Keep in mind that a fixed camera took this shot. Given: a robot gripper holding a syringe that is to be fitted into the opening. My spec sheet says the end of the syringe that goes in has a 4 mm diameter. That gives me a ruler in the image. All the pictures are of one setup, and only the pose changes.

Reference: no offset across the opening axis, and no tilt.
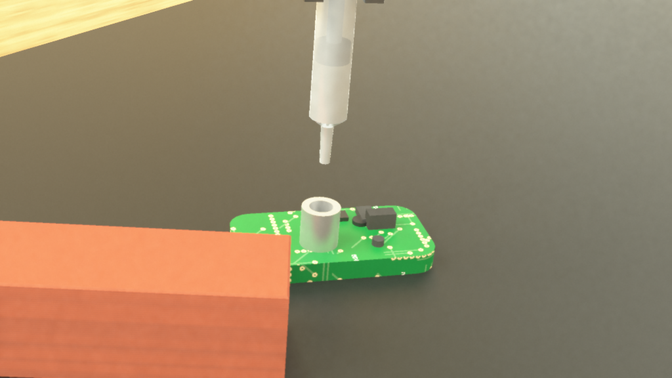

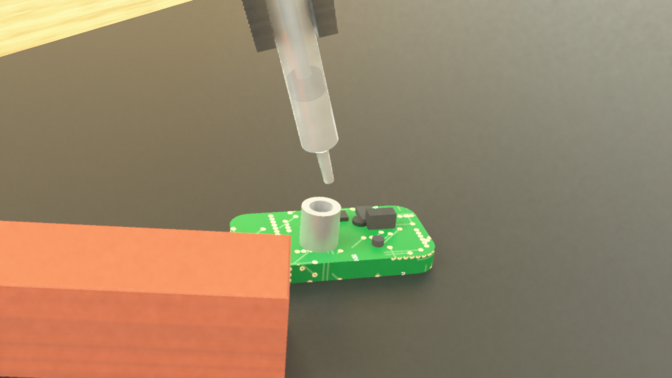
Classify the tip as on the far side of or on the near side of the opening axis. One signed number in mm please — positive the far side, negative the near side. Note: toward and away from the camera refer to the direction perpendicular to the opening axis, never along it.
0.5
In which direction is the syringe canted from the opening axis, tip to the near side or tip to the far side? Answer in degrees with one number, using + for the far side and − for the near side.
11
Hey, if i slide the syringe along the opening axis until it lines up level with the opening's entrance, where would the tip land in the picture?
(327, 206)

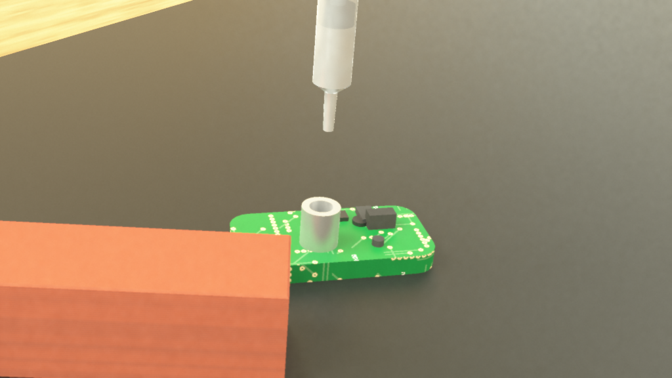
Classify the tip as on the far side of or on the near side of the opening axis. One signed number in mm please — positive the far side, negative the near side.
-1.5
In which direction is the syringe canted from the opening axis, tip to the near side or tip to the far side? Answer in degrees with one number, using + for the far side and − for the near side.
0
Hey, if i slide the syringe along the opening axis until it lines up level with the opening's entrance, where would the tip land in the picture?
(322, 208)

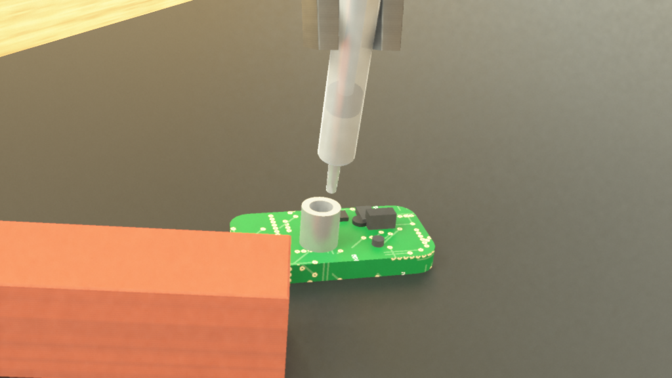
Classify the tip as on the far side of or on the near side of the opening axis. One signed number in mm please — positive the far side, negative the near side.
0.9
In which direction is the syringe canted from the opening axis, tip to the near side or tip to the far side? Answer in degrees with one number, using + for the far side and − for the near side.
15
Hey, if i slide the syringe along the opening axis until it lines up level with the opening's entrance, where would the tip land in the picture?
(329, 205)

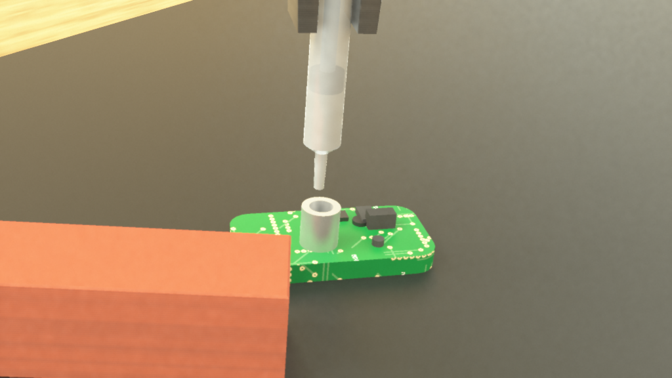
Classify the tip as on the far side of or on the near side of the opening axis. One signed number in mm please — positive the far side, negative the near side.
-1.2
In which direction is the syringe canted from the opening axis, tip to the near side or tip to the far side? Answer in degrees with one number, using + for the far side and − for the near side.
0
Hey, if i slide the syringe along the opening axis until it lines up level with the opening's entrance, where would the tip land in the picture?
(317, 207)

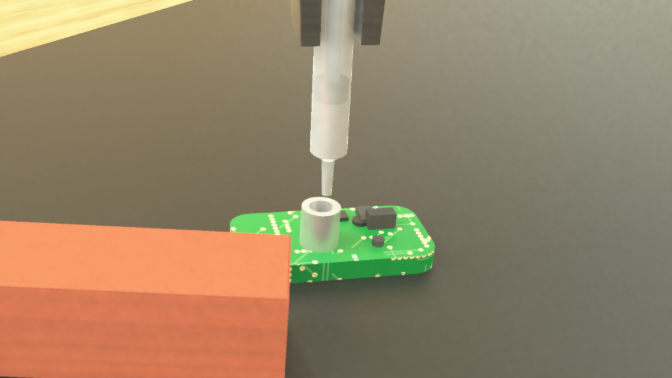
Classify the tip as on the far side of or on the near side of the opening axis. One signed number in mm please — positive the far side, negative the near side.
0.6
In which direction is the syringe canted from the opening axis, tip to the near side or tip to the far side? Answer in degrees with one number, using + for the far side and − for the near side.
2
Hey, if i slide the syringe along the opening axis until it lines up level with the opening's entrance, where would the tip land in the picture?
(325, 205)

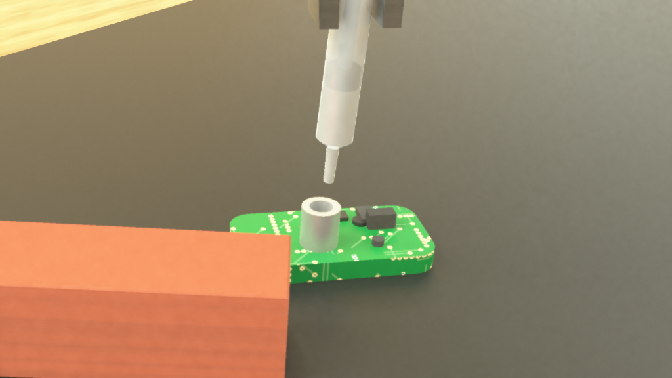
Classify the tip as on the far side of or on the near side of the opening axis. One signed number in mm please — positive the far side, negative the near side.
0.2
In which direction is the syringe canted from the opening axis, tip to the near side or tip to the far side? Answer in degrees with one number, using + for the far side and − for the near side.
3
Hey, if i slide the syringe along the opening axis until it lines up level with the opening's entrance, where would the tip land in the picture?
(326, 206)

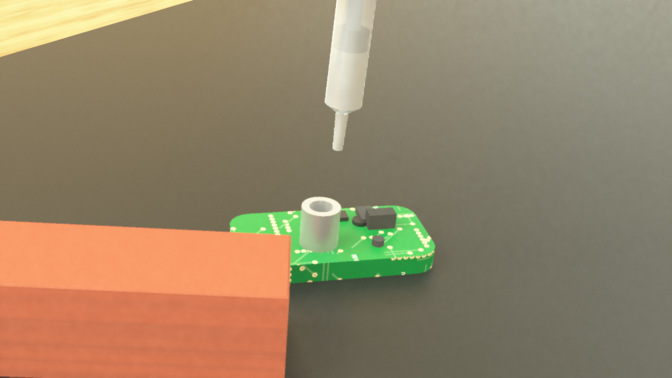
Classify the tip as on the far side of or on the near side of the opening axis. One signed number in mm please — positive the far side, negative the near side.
6.0
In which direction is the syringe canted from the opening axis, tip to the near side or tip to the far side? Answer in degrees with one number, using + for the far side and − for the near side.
-1
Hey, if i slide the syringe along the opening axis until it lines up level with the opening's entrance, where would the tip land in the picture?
(333, 198)
